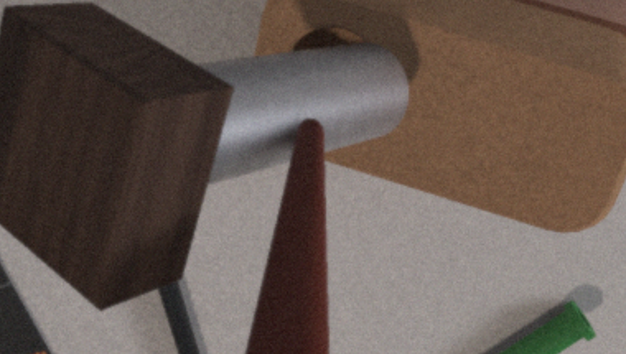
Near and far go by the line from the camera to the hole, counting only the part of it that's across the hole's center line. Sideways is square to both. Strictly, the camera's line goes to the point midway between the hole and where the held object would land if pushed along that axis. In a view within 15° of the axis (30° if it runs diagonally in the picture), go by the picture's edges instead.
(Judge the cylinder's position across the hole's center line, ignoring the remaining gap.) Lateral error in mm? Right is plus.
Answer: 6 mm
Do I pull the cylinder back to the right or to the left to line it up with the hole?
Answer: left
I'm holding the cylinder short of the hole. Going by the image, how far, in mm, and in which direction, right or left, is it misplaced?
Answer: 6 mm, right
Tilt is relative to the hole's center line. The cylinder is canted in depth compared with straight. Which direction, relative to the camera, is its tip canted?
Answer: Away from the camera
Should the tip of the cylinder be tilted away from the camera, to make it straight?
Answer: No
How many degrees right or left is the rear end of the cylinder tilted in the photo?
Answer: 28° left.
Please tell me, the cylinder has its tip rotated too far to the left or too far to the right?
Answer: Too far to the right.
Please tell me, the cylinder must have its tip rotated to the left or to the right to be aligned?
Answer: To the left.
